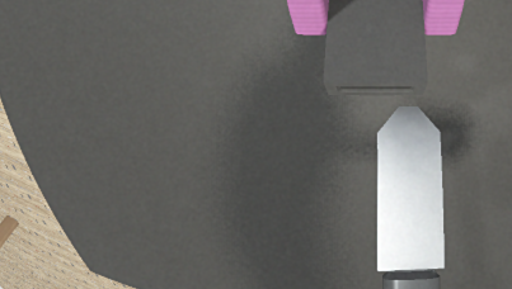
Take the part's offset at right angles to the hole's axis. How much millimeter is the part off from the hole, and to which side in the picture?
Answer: 9.1 mm to the right
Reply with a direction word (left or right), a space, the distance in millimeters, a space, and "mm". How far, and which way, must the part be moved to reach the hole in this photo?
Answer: left 9.1 mm
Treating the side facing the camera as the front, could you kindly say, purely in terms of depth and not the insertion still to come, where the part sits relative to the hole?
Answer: Behind it
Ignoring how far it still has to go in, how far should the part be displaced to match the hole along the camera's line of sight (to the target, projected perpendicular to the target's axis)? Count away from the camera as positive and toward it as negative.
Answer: -8.8 mm
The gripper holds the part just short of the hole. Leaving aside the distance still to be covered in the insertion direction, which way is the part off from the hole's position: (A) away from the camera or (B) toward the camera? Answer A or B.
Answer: A
